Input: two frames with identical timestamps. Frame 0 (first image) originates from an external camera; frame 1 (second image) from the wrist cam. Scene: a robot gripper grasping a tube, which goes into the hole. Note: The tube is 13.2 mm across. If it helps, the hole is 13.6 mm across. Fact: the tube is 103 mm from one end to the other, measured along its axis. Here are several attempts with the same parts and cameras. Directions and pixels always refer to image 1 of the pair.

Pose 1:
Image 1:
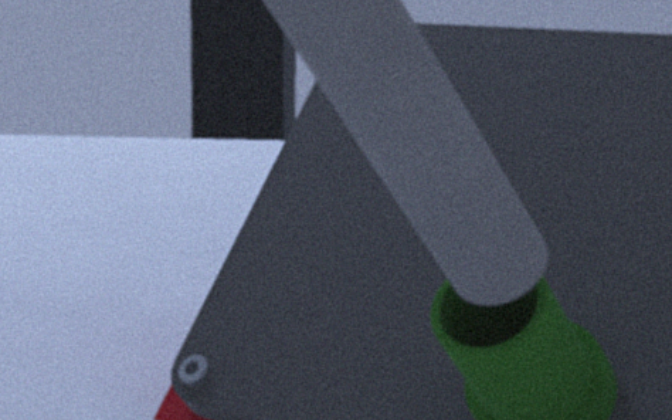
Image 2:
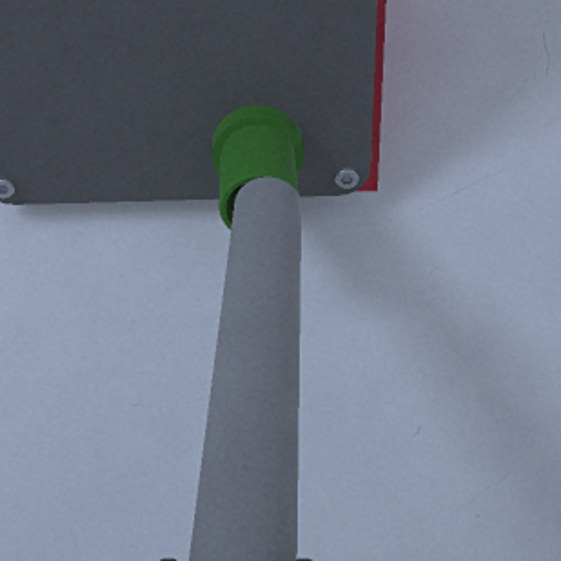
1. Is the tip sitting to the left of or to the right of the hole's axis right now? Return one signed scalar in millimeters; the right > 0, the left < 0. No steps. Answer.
4.0
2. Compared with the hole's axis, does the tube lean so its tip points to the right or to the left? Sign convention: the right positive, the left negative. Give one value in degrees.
1
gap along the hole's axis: 4.5 mm

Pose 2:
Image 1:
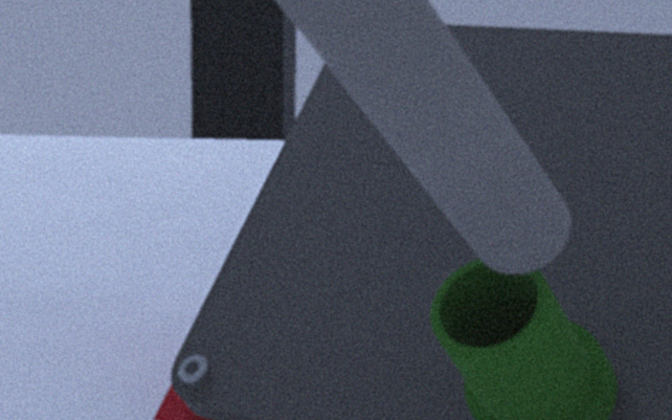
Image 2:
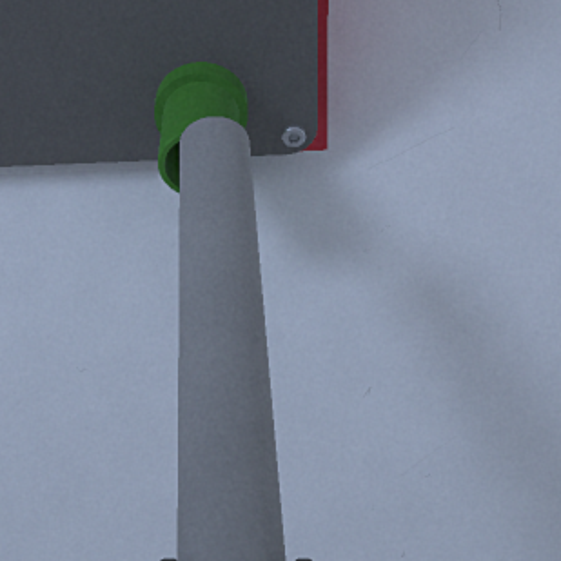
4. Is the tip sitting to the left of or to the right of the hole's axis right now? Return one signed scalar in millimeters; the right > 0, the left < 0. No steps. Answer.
8.8
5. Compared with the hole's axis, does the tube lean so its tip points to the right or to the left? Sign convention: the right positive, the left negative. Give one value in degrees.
4
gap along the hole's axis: 6.3 mm

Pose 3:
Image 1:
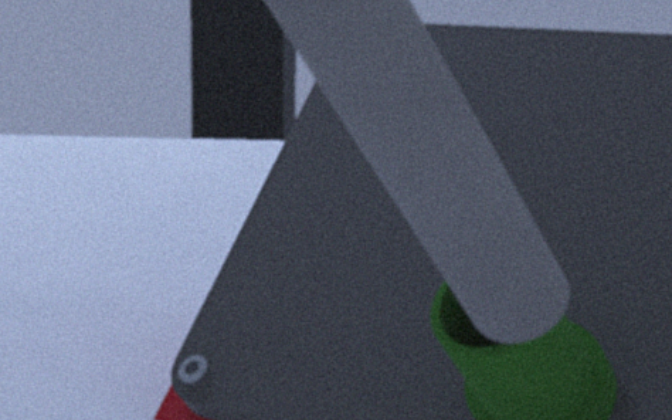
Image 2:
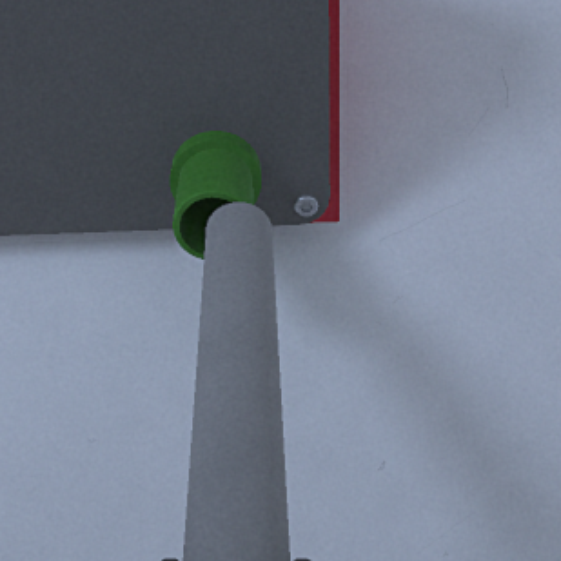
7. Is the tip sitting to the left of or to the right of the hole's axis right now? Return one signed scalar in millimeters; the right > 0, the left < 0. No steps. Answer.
3.8
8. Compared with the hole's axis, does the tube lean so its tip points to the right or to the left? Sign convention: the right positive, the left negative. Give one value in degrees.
0
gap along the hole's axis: 2.4 mm
